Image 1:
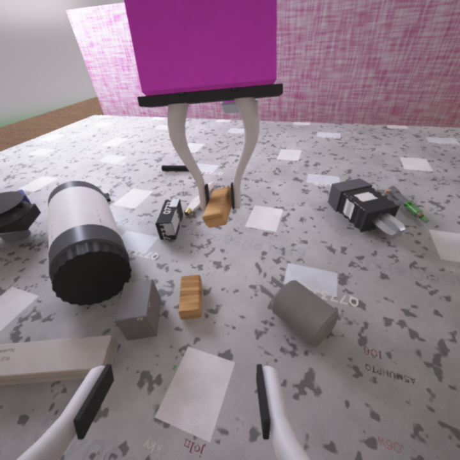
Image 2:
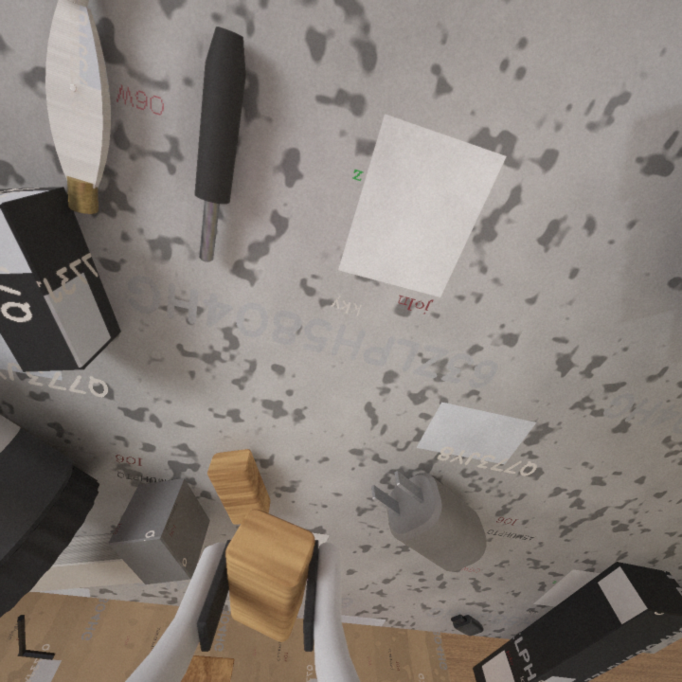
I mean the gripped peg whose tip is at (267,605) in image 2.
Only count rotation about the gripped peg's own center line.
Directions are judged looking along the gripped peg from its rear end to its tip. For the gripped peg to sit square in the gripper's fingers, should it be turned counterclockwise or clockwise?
Counterclockwise
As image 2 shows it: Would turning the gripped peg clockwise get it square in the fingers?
No
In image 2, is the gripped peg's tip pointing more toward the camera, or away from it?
Away
